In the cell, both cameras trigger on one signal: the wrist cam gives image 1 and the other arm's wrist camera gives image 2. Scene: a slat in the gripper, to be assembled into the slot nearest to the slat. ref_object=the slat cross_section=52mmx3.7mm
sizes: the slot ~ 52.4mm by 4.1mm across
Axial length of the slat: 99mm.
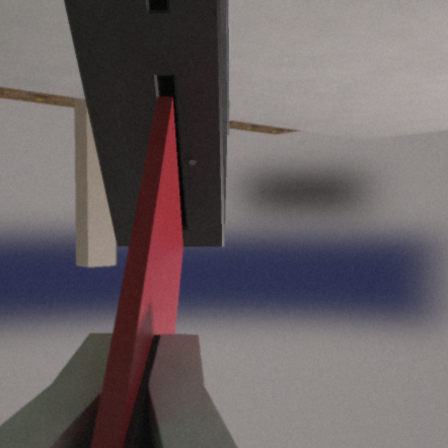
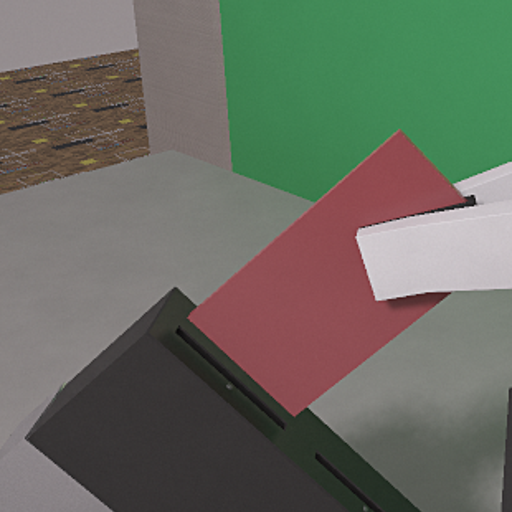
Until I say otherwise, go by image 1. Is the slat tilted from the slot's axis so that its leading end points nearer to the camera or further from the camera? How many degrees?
0.0 deg
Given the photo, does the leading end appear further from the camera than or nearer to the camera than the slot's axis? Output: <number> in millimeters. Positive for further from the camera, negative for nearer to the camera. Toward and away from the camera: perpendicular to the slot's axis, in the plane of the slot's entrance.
1.4
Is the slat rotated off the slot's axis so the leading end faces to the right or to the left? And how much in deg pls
0.0 deg
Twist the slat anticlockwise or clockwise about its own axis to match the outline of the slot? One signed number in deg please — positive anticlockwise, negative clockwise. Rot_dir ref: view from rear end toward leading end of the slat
1.0
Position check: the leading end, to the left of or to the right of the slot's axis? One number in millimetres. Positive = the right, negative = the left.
0.3
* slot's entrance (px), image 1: (173, 161)
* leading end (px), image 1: (171, 180)
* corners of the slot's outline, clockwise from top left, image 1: (156, 76), (173, 76), (186, 228), (173, 228)
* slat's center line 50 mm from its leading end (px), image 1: (152, 331)
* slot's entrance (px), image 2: (232, 378)
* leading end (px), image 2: (242, 365)
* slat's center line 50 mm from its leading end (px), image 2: (344, 281)
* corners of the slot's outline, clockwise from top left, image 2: (179, 326), (286, 423), (284, 429), (176, 332)
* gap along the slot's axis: 6.6 mm
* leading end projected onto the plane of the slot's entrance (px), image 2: (229, 376)
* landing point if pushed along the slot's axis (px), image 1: (173, 165)
